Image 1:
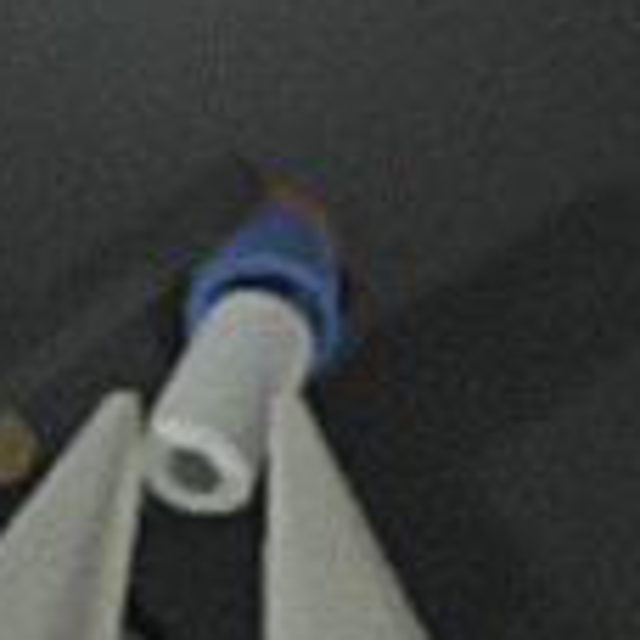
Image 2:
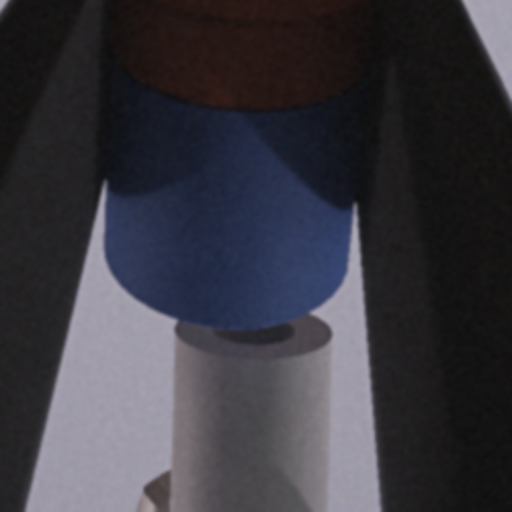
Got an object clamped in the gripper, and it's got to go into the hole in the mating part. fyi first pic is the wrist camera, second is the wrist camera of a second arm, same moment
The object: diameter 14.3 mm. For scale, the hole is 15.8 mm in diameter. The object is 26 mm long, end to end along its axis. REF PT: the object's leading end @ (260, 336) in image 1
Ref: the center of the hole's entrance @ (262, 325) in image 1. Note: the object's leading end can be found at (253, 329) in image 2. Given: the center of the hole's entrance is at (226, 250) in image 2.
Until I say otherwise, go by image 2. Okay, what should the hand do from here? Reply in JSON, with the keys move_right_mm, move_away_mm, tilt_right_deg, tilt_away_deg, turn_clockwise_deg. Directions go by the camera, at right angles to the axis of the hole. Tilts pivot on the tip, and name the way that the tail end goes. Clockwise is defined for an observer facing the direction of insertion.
{"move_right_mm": -2.9, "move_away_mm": -2.3, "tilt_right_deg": -3, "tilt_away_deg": 19, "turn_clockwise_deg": 0}
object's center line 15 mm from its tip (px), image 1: (222, 410)
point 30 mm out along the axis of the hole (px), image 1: (257, 445)
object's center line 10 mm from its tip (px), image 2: (250, 440)
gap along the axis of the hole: 9.8 mm
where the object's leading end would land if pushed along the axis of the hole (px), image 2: (260, 237)
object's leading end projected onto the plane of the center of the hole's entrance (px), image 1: (261, 301)
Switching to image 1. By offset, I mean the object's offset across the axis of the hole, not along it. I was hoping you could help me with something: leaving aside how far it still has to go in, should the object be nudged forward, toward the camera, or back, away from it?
back
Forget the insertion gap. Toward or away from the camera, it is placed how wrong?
Too much toward the camera
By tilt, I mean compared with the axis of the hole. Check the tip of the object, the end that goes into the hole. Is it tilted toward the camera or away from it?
Toward the camera
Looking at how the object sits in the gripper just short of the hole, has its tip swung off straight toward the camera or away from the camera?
Its tip has swung 11° toward the camera.
